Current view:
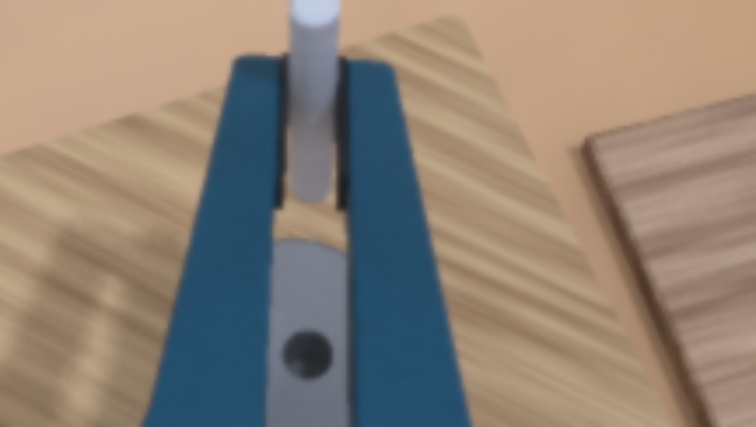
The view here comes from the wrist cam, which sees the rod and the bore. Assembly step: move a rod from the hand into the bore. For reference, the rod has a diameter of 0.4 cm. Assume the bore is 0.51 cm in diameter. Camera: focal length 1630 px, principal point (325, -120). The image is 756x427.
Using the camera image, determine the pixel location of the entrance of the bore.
(307, 354)
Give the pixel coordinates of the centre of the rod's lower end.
(311, 186)
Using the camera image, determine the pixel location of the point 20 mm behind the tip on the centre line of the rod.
(312, 76)
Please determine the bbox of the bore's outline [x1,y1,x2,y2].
[282, 330, 333, 379]
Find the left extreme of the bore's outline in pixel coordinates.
(282, 351)
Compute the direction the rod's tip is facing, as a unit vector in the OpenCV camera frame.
[-0.01, 0.60, 0.80]
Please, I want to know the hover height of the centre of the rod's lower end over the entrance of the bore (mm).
19
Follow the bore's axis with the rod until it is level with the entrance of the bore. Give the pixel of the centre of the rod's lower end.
(302, 271)
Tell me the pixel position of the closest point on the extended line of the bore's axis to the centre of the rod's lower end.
(317, 275)
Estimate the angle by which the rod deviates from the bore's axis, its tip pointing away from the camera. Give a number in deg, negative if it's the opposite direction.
0
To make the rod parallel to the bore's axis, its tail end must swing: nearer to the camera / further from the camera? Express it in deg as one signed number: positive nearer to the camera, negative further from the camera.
0
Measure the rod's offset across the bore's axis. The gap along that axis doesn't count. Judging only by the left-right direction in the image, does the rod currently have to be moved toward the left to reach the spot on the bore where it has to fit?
No
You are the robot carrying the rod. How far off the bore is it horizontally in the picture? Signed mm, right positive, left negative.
-2 mm
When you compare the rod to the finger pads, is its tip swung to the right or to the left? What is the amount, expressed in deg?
2° right
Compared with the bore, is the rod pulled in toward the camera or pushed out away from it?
Pushed out
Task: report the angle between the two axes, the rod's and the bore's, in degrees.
2
